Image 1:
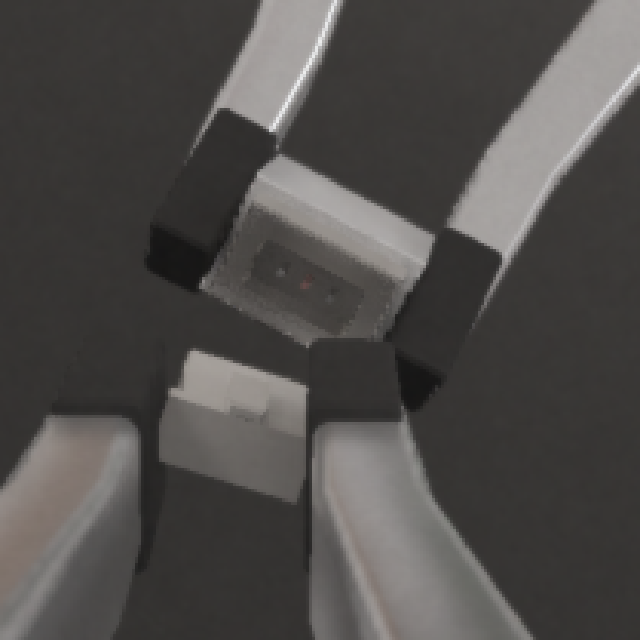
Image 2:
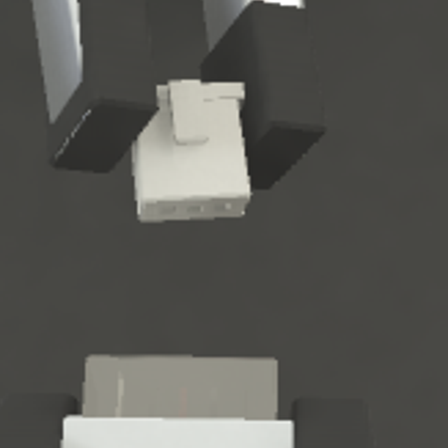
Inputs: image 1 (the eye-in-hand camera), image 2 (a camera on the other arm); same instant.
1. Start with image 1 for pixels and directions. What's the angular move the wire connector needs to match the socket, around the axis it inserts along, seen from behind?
8.4 degrees clockwise

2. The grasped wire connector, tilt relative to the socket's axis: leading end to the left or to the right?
Left

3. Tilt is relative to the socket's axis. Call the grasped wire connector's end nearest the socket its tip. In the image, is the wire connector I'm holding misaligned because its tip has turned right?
No

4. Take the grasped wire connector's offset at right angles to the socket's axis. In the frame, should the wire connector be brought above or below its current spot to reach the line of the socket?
Above

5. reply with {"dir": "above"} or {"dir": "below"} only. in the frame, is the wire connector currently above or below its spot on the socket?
{"dir": "below"}

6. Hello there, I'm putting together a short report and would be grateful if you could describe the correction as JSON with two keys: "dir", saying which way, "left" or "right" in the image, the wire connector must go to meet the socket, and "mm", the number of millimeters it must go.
{"dir": "right", "mm": 3.0}

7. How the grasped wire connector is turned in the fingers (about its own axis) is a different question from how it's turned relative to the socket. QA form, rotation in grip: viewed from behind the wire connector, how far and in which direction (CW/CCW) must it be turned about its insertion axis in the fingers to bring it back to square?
17.6° CCW

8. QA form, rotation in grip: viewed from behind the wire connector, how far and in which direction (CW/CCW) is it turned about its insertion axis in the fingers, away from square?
17.6° CW

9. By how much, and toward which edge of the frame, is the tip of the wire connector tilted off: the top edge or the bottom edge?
4.2° toward the top edge

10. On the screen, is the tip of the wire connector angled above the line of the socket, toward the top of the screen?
Yes
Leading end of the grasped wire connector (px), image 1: [241, 392]
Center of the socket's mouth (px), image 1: [303, 288]
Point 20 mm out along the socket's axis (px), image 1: [274, 332]
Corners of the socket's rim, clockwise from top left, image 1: [264, 236], [367, 291], [341, 340], [239, 285]
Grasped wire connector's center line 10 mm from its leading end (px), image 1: [235, 431]
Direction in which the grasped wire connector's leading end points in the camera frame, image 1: [0.02, -0.22, 0.98]
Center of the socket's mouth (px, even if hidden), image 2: [184, 374]
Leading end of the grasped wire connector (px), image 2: [194, 209]
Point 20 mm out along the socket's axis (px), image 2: [190, 193]
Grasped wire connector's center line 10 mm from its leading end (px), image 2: [184, 129]
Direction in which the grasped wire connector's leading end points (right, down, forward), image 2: [0.12, 0.90, -0.41]
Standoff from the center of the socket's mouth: 21.2 mm
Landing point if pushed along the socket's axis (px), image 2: [188, 394]
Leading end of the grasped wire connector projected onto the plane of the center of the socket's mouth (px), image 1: [275, 339]
